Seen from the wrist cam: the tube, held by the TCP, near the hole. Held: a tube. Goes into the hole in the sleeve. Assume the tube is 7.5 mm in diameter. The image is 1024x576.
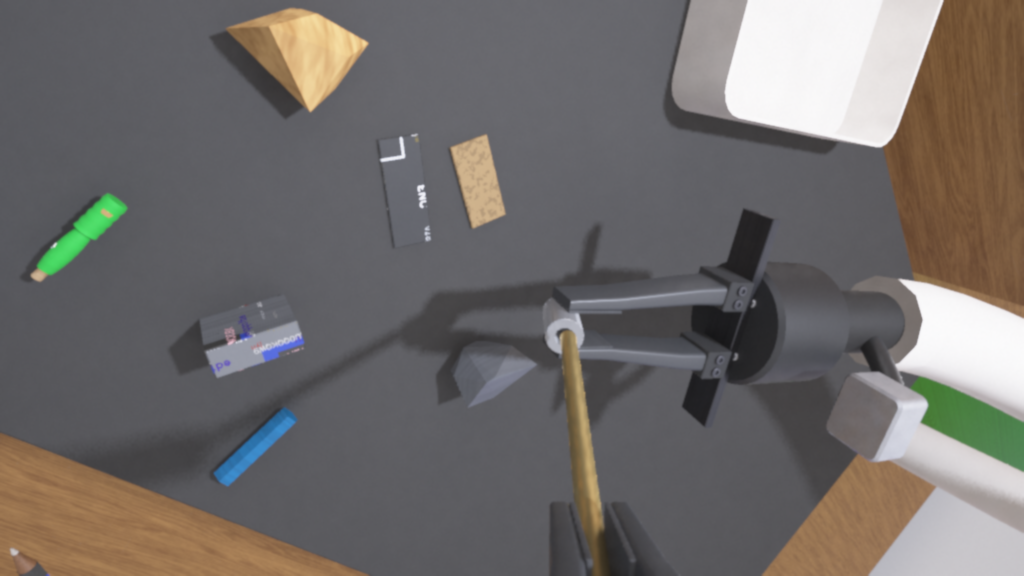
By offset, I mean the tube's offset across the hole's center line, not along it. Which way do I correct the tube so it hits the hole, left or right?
left
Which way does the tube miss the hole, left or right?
right
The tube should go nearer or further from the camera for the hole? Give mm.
Further, 4.3 mm.
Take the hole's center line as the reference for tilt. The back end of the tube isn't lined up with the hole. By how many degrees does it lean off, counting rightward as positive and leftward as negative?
-2°
